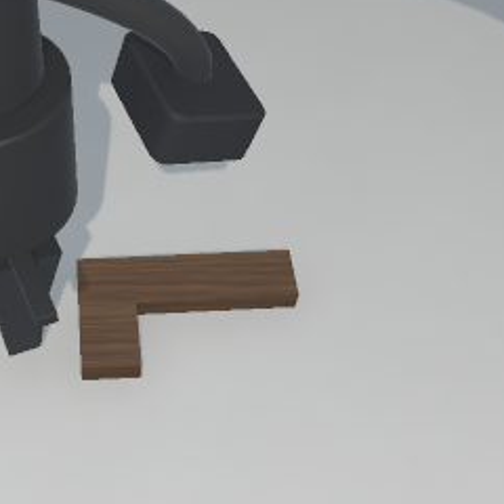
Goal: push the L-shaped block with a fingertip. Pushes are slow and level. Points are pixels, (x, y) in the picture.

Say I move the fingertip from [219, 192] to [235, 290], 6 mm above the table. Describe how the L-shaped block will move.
It slides, and turns clockwise by about 25° (seen from above).

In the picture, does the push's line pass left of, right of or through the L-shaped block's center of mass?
Right of it

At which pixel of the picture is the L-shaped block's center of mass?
[167, 296]
